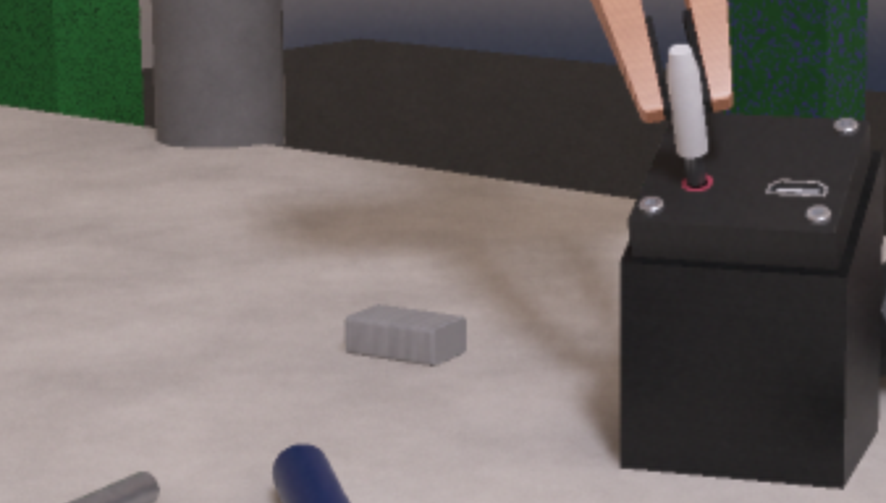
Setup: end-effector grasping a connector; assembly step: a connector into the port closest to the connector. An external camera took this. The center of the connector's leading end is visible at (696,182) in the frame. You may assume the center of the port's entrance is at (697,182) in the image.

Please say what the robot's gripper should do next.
It's lined up and straight, so slide it straight in.
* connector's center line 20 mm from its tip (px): (688,121)
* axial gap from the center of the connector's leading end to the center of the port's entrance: 0.2 mm
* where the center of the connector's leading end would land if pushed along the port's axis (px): (696,182)
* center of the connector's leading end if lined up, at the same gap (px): (697,182)
